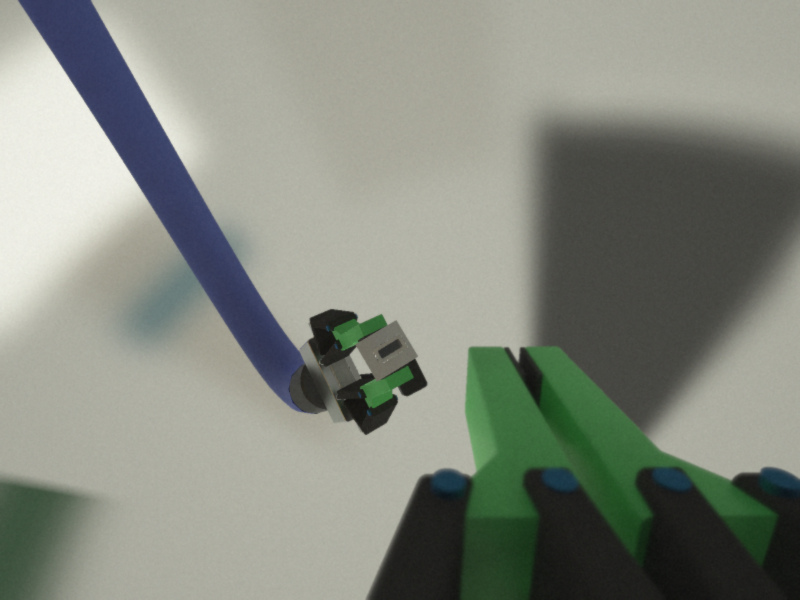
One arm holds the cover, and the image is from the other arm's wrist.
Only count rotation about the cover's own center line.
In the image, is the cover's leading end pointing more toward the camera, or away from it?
toward

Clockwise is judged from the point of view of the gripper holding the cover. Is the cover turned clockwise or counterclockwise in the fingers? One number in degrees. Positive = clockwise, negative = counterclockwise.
4

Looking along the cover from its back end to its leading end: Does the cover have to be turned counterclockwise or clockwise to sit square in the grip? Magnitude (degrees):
4° counterclockwise
